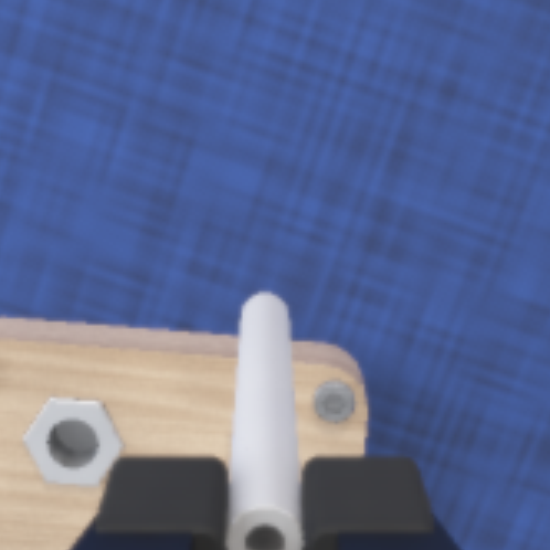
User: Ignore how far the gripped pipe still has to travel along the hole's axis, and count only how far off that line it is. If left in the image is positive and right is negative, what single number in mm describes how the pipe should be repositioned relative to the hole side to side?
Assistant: +30.7 mm
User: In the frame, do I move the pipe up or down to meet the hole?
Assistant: down
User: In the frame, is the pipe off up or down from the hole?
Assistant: up
